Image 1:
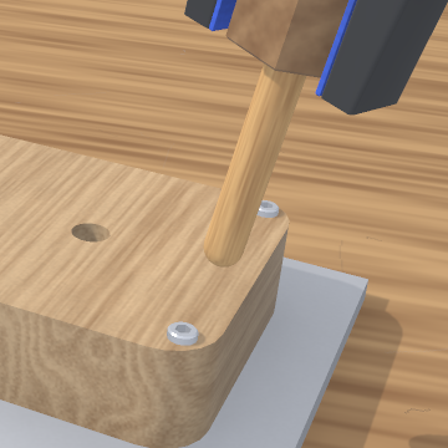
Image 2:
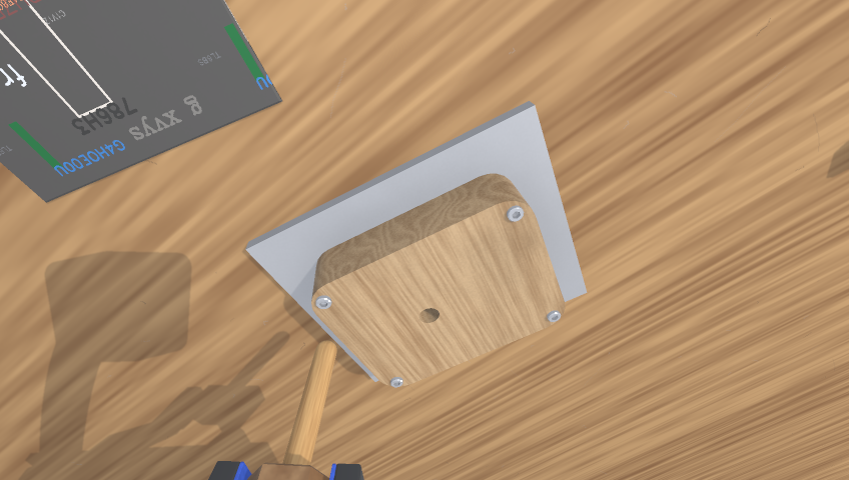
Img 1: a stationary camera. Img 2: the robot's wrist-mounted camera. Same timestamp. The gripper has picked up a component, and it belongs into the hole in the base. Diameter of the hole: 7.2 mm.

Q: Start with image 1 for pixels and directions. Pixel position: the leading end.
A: [218, 262]

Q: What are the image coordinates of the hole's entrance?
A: [90, 232]

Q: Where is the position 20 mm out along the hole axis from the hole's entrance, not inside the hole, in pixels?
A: [99, 133]

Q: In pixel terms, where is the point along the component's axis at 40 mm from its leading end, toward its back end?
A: [295, 39]

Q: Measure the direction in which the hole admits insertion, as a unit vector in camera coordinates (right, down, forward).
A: [-0.06, 0.91, 0.41]

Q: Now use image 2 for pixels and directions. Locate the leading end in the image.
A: [328, 342]

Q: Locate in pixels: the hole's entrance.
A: [429, 315]

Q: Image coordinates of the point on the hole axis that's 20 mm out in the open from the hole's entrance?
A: [439, 362]

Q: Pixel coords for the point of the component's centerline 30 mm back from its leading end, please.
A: [302, 442]

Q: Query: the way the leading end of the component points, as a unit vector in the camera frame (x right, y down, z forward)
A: [0.02, -0.61, 0.79]

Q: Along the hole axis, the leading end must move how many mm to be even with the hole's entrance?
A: 10.6 mm

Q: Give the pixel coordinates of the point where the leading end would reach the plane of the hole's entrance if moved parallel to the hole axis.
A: [330, 317]

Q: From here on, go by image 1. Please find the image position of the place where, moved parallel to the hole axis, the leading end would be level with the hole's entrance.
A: [210, 319]

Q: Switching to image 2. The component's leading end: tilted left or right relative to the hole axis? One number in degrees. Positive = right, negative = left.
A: 9

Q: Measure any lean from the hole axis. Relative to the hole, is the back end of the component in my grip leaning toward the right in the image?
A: No

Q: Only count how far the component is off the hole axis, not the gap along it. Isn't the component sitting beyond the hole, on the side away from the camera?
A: No

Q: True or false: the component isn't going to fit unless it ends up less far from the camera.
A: False

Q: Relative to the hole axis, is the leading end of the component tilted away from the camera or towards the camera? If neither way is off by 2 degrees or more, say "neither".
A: Towards

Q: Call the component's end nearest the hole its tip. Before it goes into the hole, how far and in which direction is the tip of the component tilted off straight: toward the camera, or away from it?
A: 3° toward the camera
